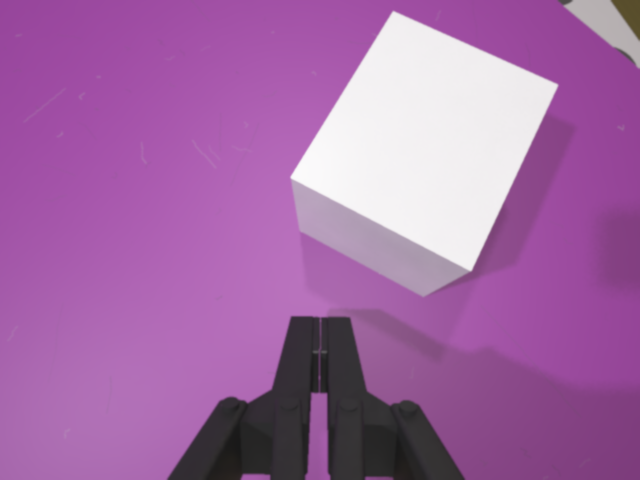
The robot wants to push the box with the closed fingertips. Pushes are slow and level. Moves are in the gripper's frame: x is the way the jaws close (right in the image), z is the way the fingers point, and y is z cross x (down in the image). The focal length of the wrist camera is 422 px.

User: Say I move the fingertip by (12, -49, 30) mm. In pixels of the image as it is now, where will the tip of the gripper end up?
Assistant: (351, 196)

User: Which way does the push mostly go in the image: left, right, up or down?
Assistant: up

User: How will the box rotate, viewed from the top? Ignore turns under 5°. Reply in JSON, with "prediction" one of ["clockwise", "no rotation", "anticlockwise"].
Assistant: {"prediction": "clockwise"}

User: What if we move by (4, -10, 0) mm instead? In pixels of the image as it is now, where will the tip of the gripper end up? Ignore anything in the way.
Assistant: (332, 311)
